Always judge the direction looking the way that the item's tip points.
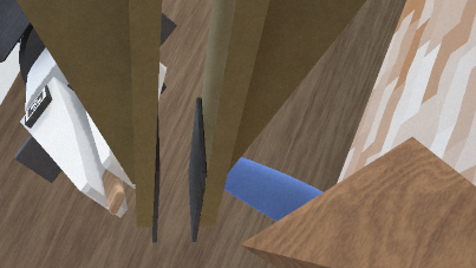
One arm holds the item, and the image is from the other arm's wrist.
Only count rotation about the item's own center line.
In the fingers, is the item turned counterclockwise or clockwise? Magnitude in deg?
14 deg clockwise
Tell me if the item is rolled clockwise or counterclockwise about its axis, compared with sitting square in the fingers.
Clockwise
